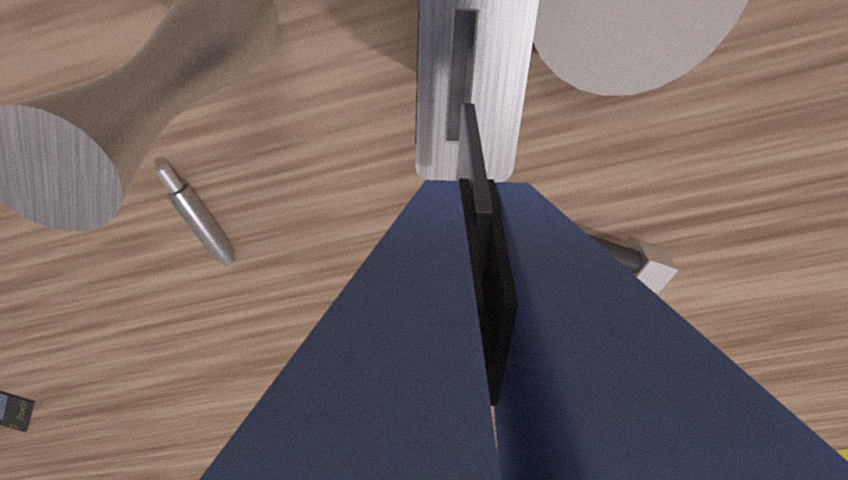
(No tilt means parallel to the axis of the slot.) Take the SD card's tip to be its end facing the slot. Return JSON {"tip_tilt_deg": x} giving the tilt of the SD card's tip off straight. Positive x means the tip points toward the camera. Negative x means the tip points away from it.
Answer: {"tip_tilt_deg": 2.3}
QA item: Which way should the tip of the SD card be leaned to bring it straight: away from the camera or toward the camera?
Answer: The tip should be leaned 2.3° away from the camera.
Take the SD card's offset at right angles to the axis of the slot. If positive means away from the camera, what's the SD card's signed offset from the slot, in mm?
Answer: +10.0 mm
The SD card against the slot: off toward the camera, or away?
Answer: away
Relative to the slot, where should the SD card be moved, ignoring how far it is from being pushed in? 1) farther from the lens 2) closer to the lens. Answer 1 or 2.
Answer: 2
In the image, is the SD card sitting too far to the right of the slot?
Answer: No
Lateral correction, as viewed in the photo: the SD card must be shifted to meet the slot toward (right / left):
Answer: Right
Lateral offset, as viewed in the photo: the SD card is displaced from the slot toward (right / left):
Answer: Left
